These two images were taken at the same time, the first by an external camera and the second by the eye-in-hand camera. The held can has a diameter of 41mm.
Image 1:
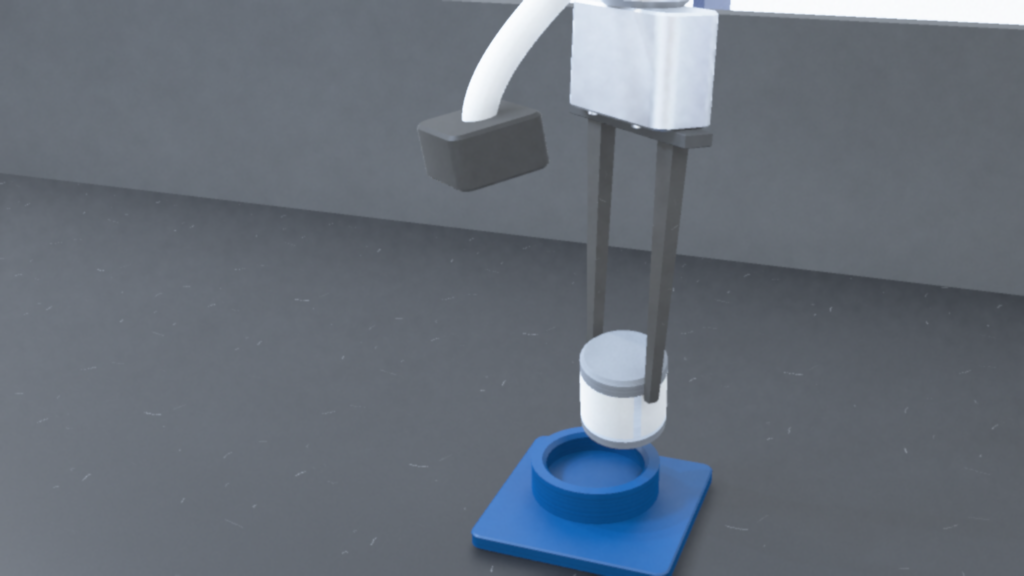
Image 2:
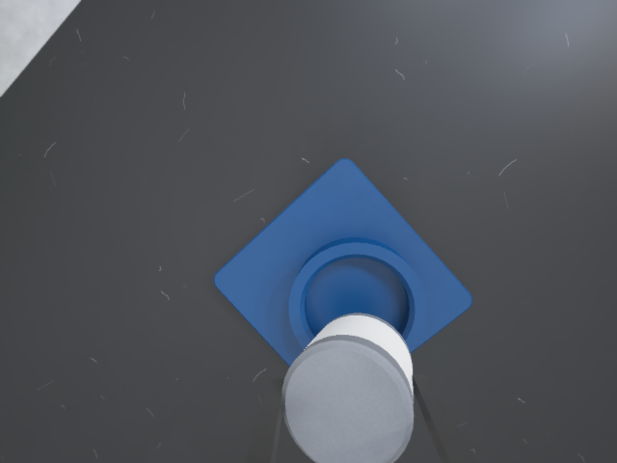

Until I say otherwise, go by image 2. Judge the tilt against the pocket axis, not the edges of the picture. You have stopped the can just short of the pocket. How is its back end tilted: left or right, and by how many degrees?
Left, 10°
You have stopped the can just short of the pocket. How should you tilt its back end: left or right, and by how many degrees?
Right, 10°
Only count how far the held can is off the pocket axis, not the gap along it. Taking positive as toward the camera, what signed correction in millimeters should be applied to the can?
+16.7 mm
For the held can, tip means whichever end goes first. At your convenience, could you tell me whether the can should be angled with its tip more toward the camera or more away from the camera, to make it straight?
Toward
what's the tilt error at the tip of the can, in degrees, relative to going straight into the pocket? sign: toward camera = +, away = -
-9°
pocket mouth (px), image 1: (595, 458)
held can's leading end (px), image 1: (623, 422)
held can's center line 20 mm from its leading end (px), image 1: (623, 391)
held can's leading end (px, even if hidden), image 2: (361, 360)
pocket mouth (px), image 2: (356, 310)
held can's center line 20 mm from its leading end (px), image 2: (354, 380)
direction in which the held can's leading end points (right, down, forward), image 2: [0.27, 0.01, 0.96]
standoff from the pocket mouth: 14.6 mm
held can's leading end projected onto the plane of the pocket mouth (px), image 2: (359, 345)
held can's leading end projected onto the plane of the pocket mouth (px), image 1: (622, 448)
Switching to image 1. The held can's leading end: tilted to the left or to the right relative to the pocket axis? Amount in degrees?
1 deg right
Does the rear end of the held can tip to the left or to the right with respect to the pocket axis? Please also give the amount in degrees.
1 deg left
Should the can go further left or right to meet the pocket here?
left
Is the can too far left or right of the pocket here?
right
